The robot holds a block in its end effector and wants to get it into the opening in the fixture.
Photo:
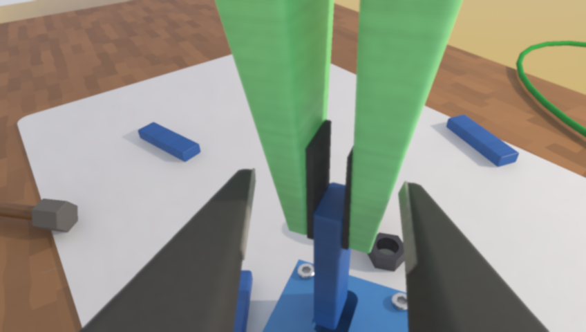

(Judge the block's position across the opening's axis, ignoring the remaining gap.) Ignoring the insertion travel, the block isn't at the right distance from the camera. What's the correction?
Move it farther from the camera.

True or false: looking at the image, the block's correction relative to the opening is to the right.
True

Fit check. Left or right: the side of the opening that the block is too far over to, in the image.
Left
